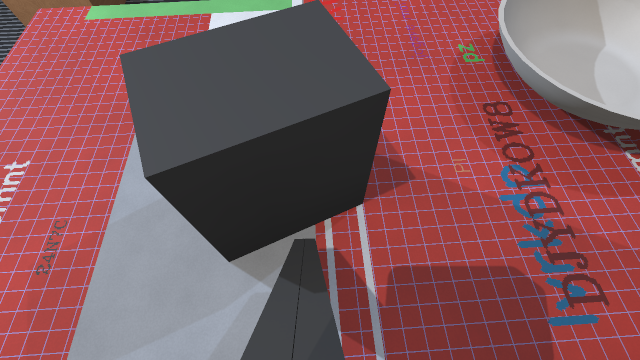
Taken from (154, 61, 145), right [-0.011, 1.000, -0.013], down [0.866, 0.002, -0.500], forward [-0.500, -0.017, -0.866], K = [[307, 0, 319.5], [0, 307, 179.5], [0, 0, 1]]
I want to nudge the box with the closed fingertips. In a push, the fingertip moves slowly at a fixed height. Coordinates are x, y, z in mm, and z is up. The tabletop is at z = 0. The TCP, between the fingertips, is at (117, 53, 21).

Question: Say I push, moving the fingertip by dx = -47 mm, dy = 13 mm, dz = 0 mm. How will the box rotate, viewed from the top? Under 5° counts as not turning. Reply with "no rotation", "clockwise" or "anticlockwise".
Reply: anticlockwise

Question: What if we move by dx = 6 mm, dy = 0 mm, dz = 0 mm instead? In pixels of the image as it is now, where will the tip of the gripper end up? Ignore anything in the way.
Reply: (305, 268)

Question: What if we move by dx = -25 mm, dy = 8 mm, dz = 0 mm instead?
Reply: (325, 199)
